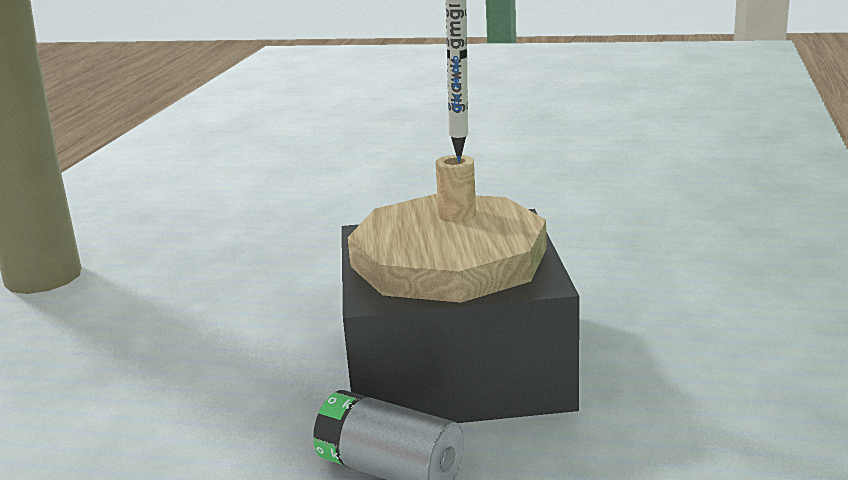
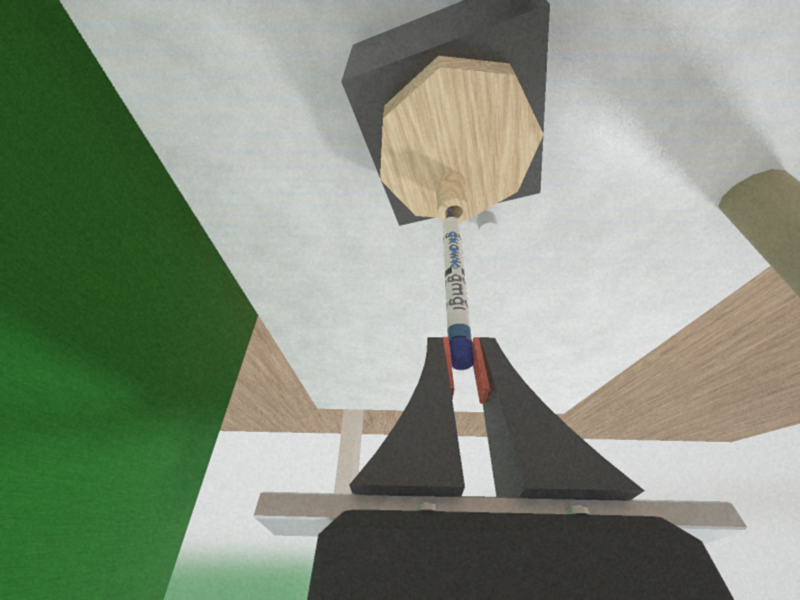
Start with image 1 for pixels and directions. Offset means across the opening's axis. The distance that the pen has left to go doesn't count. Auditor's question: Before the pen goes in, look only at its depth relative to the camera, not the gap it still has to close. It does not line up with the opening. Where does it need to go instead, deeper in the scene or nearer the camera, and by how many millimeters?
Deeper in the scene, 4 mm
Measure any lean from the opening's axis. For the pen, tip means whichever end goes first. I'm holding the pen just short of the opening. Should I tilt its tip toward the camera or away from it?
Toward the camera.
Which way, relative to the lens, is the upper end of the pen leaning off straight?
Toward the lens
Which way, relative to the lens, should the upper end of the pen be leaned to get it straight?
Away from the lens
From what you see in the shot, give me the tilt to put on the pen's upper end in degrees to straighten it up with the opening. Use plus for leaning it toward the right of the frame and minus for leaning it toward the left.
-2°
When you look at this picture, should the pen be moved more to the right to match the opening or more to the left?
left
